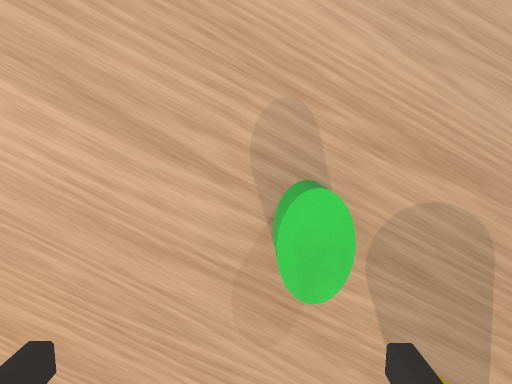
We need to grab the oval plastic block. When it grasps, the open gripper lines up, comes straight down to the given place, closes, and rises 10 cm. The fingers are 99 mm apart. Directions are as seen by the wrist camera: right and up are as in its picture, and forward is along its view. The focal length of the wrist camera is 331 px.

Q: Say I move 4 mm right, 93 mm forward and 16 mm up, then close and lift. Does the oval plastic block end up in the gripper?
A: No.
